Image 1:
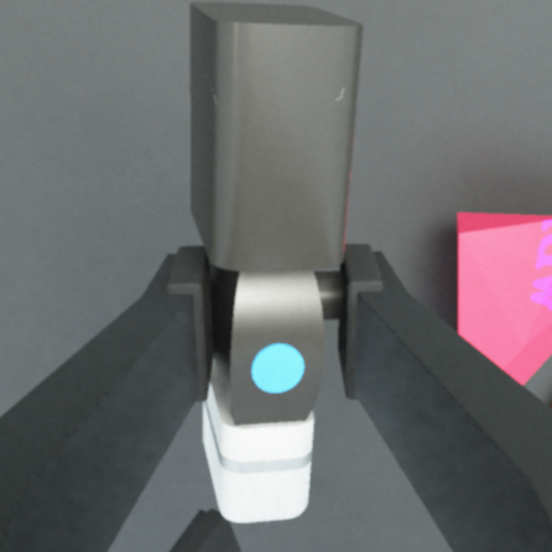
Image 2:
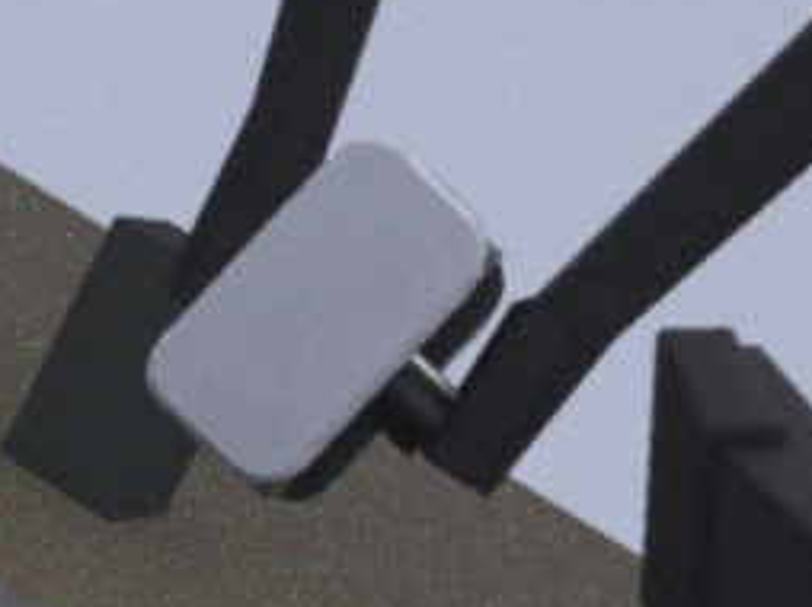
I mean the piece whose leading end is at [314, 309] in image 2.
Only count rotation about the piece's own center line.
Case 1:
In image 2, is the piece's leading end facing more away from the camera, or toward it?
Toward
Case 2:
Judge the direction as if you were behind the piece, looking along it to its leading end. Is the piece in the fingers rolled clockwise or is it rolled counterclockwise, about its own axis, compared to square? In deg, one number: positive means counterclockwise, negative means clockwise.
11
